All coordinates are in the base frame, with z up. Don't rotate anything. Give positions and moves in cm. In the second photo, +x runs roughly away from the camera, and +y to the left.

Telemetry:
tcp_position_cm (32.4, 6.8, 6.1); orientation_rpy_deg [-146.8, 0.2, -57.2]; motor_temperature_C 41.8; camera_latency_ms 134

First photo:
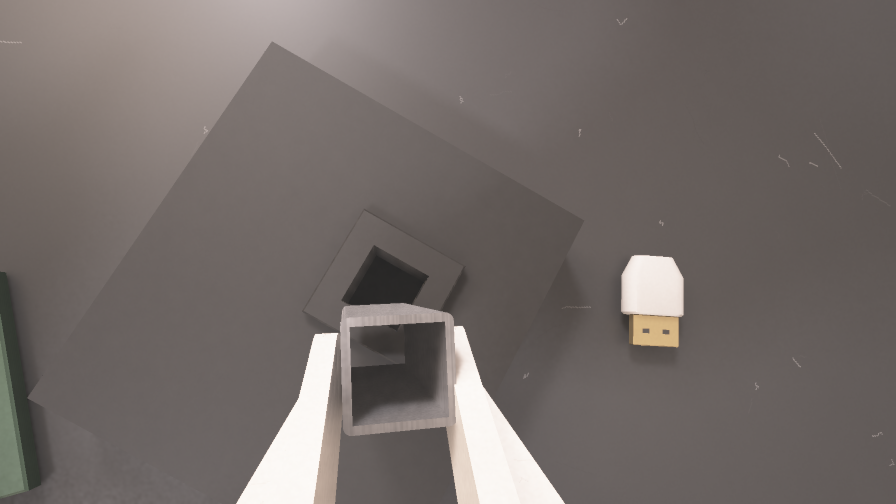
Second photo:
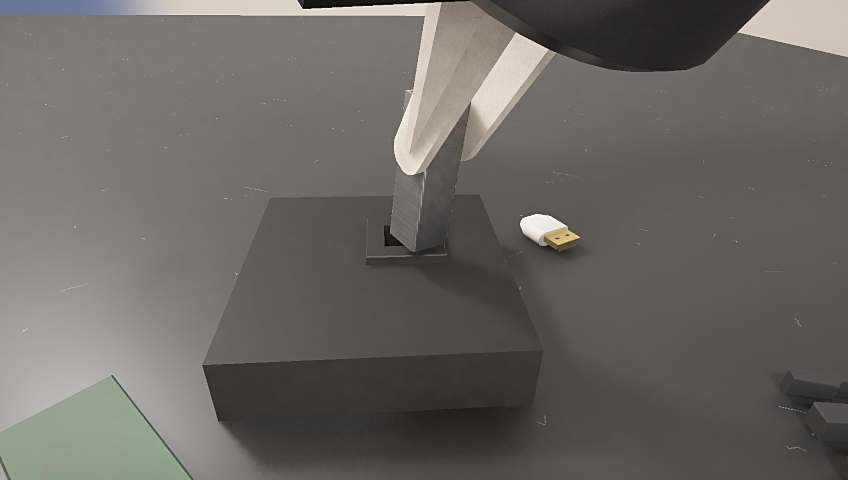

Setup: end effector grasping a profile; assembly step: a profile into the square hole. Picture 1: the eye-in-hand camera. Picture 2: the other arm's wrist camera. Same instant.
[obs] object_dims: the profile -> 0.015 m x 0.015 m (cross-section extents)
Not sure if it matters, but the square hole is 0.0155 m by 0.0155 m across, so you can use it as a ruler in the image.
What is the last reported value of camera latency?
134 ms

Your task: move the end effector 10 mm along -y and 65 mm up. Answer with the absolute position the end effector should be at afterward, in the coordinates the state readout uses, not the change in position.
(32.4, 5.8, 12.6)
